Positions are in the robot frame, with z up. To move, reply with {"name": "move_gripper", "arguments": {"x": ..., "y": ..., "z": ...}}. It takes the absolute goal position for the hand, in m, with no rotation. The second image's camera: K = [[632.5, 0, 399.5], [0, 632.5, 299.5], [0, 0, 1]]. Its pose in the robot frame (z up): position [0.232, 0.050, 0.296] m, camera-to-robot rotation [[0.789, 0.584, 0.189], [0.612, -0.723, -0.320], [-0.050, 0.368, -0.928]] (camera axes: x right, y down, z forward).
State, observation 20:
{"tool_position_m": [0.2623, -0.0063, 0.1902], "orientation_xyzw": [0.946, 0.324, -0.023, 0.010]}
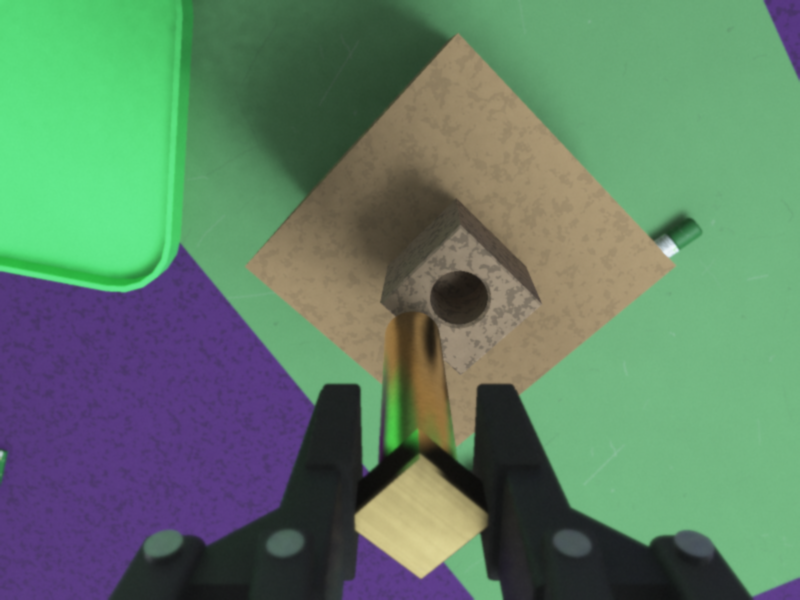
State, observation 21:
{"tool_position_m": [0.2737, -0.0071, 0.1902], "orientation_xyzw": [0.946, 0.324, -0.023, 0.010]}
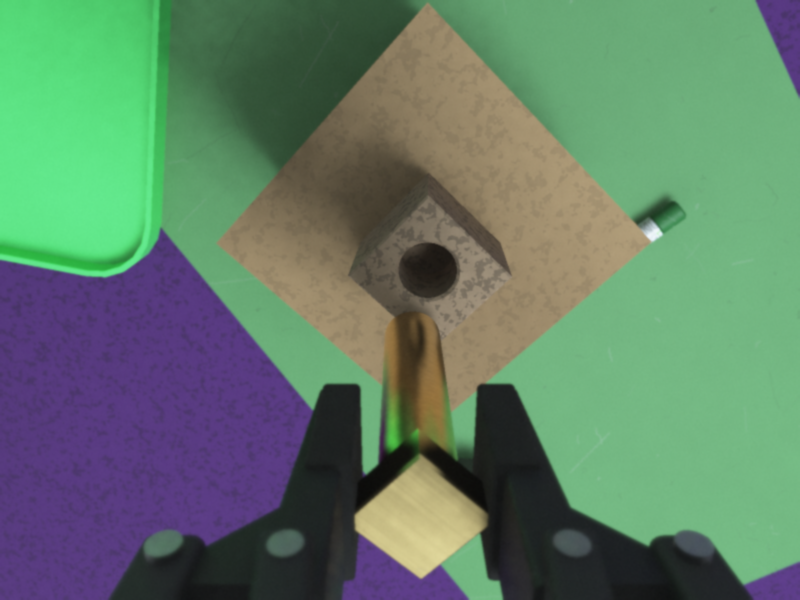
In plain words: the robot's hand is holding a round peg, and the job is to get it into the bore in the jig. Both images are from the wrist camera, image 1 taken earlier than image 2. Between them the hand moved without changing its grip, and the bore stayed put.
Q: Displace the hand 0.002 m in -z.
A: {"name": "move_gripper", "arguments": {"x": 0.2737, "y": -0.0071, "z": 0.1882}}
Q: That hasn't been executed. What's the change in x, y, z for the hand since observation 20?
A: [0.0114, -0.0008, 0.0000]
